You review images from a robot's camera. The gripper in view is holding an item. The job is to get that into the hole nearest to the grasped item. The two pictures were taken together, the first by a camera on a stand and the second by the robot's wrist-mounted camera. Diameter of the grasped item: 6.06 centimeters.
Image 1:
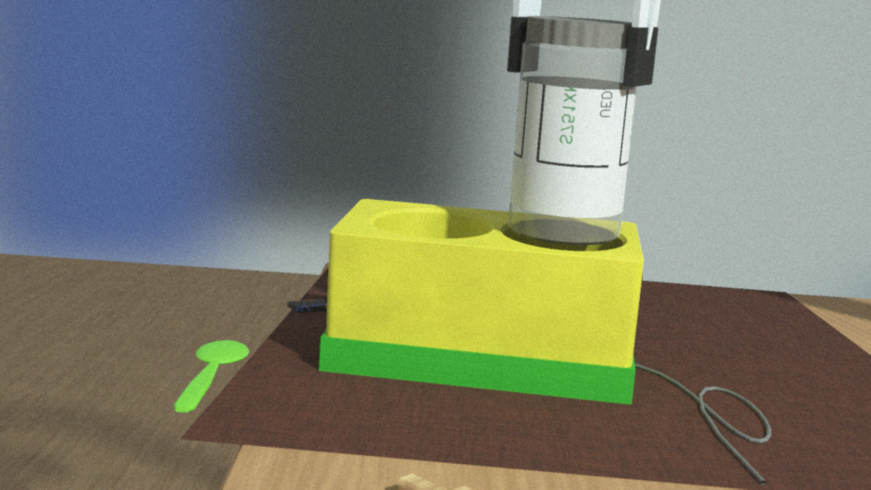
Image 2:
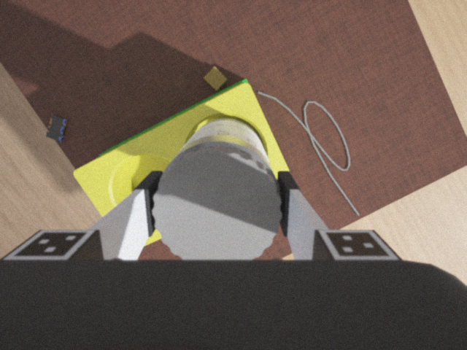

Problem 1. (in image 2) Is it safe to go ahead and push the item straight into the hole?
Yes. It's lined up and straight, so slide it straight in.
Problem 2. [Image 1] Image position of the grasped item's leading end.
(563, 231)
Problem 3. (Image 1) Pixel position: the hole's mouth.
(563, 234)
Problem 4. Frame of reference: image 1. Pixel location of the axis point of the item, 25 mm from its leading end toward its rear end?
(567, 186)
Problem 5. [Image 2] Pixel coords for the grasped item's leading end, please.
(225, 156)
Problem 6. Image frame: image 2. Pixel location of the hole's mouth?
(225, 155)
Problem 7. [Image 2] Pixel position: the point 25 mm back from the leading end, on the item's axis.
(224, 164)
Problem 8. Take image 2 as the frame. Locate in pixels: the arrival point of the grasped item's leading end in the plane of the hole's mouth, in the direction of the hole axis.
(225, 155)
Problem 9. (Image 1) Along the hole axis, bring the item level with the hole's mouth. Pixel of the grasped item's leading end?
(563, 234)
